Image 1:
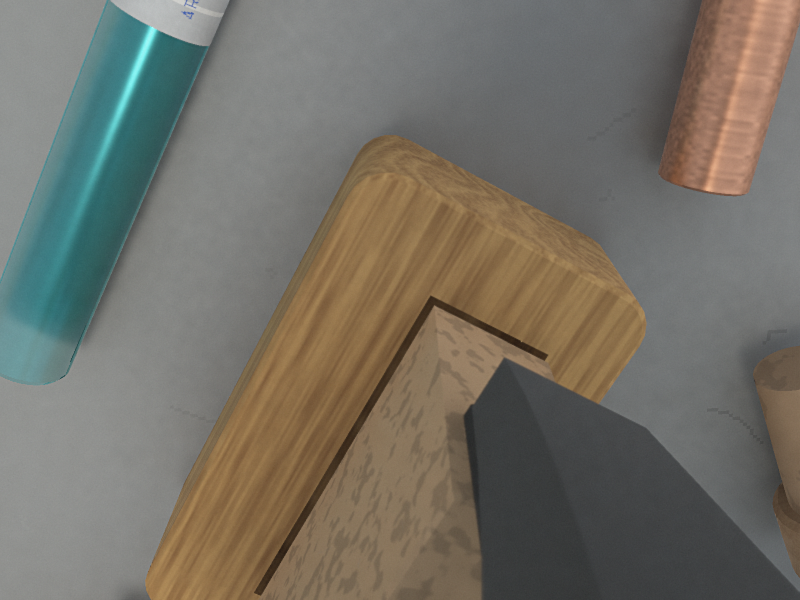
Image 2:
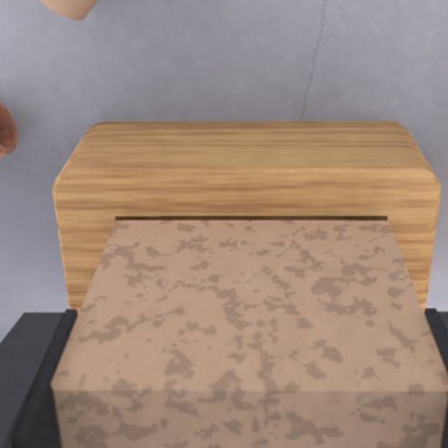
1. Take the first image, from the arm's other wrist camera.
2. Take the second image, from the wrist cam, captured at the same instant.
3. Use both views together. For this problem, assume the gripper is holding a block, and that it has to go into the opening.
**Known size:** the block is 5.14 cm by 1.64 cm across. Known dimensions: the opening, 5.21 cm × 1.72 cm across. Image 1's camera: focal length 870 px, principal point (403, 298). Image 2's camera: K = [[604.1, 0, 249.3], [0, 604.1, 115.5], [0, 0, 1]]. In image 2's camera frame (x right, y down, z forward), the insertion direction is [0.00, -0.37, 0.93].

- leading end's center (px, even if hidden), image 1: (394, 487)
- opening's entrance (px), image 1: (392, 480)
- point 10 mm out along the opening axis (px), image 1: (391, 526)
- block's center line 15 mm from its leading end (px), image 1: (393, 559)
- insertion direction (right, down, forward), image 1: [0.00, -0.37, 0.93]
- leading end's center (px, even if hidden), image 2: (251, 255)
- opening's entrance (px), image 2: (251, 253)
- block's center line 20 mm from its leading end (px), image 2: (251, 327)
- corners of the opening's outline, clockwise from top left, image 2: (114, 216), (387, 215), (380, 289), (122, 289)
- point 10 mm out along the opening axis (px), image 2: (251, 286)
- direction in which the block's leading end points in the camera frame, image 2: [0.01, -0.37, 0.93]
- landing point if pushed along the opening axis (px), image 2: (251, 252)
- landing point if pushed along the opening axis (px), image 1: (394, 482)

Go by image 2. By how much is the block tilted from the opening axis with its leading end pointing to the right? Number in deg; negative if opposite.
0
